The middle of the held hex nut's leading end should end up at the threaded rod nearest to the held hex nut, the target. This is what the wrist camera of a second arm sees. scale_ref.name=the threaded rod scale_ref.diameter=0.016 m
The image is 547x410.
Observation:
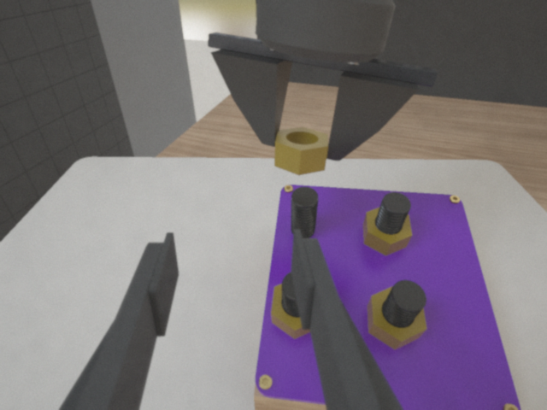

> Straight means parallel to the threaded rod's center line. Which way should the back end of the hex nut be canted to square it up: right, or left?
It should be canted left.

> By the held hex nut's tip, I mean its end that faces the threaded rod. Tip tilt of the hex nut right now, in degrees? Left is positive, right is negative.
+2.7°

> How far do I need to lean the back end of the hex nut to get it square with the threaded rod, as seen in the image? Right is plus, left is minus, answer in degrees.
-2.7°

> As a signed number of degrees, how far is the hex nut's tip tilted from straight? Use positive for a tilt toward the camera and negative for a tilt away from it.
+17.4°

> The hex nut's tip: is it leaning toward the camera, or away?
toward

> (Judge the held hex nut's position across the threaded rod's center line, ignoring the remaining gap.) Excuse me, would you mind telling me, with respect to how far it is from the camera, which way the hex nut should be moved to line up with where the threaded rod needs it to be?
Nearer the camera

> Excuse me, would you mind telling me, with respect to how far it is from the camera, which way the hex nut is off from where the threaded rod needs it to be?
Too far from the camera

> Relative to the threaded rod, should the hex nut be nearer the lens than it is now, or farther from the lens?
Nearer

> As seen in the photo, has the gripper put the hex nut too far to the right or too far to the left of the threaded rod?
It has put it too far to the left.
